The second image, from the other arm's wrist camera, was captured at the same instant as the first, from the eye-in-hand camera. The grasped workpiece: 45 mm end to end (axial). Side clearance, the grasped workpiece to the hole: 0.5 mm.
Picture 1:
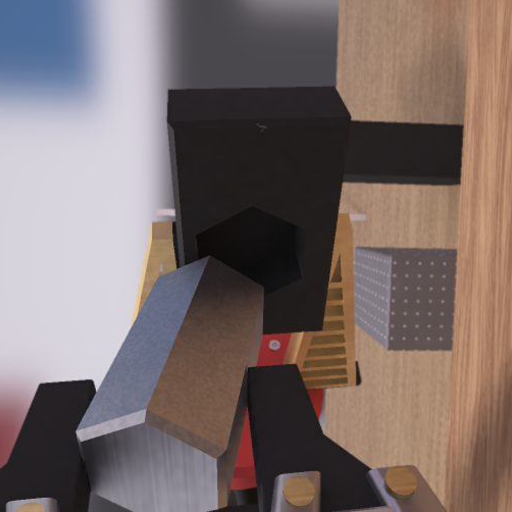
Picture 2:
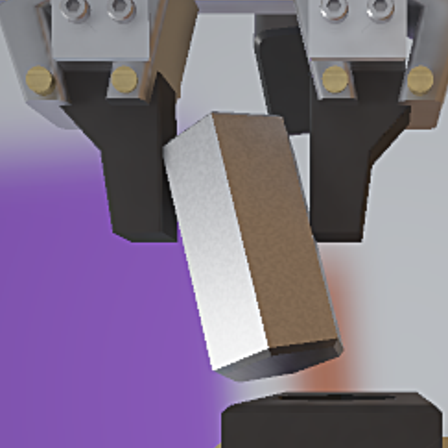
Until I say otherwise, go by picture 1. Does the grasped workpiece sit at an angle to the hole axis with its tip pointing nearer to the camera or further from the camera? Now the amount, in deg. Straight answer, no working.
Further, 9°

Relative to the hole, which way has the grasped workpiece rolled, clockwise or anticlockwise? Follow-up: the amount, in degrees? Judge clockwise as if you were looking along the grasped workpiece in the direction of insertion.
0°

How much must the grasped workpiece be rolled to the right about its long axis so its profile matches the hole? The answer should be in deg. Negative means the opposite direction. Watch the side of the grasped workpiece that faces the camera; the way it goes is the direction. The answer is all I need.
0

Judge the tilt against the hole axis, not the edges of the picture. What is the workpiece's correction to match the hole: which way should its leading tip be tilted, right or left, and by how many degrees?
Left, 14 degrees

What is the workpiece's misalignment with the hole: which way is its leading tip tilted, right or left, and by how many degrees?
Right, 14 degrees

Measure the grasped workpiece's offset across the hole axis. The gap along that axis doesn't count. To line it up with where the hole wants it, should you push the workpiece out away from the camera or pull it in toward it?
Pull in

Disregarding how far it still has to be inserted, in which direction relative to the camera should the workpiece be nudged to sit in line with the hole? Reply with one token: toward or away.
toward
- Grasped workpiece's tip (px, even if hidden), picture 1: [212, 303]
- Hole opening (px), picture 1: [251, 257]
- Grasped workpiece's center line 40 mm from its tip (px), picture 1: [160, 451]
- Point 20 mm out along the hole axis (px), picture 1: [261, 322]
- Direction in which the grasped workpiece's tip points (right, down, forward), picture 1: [0.13, -0.52, 0.85]
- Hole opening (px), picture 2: [335, 397]
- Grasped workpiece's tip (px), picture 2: [283, 365]
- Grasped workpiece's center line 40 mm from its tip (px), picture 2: [235, 166]
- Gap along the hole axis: 6.3 mm
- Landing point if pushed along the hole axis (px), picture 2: [284, 399]
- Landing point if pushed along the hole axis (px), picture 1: [211, 284]

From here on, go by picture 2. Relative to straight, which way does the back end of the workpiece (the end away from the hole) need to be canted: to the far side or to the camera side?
Camera side

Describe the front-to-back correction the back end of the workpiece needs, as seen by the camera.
Leaning toward the camera
